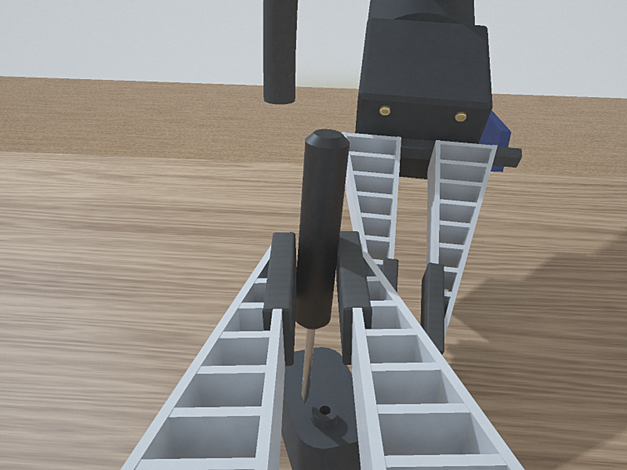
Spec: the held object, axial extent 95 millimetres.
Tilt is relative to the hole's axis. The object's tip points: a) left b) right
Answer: a
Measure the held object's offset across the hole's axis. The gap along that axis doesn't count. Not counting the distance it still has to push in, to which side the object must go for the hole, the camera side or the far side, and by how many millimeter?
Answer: To the camera side, 2.8 mm.
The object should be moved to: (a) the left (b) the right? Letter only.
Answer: b
